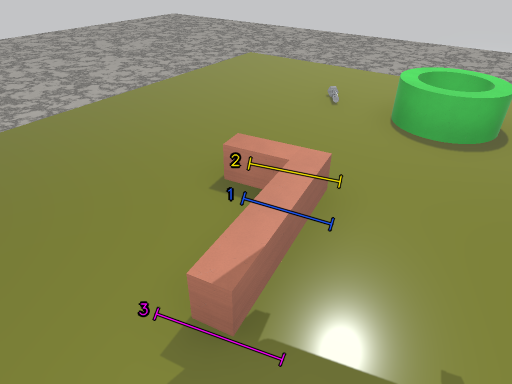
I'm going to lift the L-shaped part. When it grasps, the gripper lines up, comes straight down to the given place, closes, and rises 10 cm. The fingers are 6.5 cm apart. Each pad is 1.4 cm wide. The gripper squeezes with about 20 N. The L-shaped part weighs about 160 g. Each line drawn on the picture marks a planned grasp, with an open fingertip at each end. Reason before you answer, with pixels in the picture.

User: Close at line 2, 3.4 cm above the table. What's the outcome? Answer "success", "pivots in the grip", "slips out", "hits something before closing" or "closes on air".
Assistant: Open fingertips: (249, 163) and (340, 181)
Way in: clear.
Between the pads: nothing. They close 0.2 cm short of it.
Answer: closes on air
